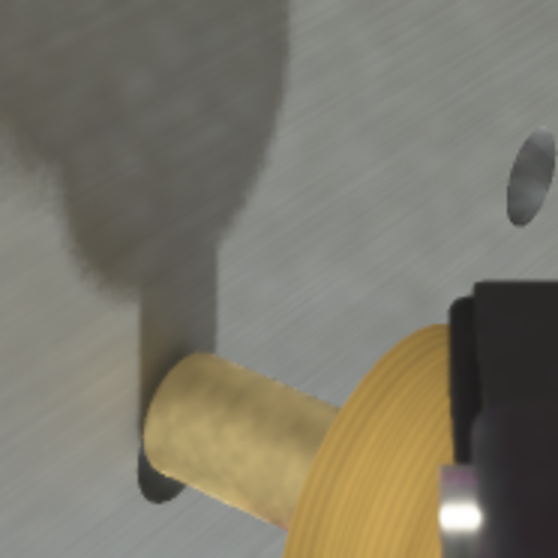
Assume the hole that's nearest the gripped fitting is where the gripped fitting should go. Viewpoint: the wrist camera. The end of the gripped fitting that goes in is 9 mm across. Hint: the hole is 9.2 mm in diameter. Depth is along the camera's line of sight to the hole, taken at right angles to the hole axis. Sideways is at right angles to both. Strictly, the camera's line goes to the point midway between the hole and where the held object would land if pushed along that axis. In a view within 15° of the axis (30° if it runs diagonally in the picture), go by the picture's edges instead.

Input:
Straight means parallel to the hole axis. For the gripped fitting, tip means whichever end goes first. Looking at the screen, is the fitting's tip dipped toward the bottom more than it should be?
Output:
No

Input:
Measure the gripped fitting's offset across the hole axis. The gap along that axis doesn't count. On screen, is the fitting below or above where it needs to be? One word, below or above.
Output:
above

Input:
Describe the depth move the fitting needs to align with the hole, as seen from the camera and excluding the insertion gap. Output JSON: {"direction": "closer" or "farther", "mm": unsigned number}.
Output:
{"direction": "farther", "mm": 2}

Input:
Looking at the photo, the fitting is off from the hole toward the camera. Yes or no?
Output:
Yes

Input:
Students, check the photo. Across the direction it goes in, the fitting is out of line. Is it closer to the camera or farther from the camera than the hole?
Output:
Closer
